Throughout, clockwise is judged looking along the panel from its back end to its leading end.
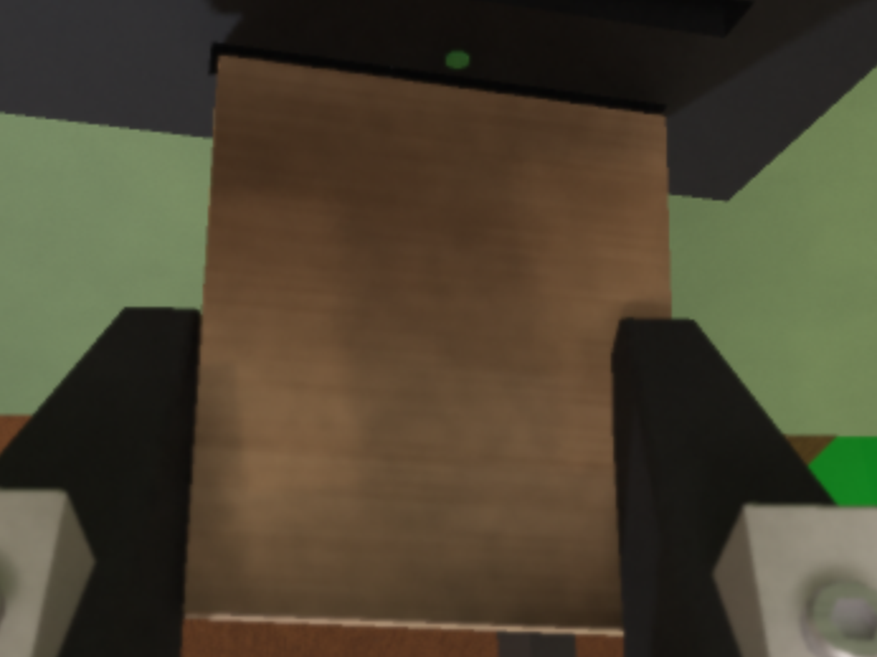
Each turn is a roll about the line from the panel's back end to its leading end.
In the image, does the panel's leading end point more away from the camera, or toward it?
Away
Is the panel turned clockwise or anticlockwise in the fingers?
Clockwise
